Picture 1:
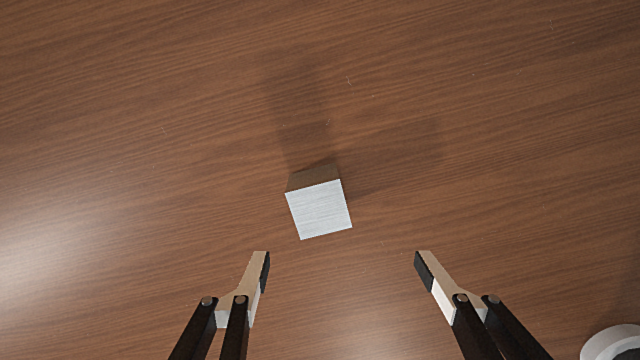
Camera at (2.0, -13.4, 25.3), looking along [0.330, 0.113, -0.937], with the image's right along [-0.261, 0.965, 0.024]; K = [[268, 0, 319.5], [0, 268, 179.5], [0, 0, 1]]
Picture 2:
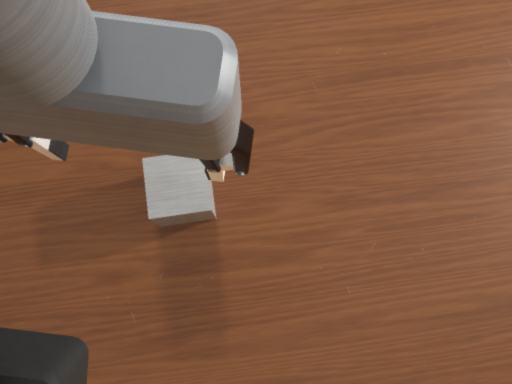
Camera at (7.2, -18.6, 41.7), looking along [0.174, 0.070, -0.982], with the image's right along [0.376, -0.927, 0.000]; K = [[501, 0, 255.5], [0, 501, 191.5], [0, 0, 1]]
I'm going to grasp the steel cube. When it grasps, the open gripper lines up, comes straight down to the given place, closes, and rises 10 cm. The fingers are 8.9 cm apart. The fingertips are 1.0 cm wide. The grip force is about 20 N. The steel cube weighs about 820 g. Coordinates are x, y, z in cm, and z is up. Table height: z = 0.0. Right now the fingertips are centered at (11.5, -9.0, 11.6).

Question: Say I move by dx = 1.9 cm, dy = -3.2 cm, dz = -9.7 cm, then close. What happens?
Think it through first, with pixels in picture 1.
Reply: Open fingertips: (248, 204) and (341, 205)
Their height above the table: 1.9 cm
Way in: a finger hits the steel cube at (345, 213).
Answer: A finger hits the steel cube on the way in.
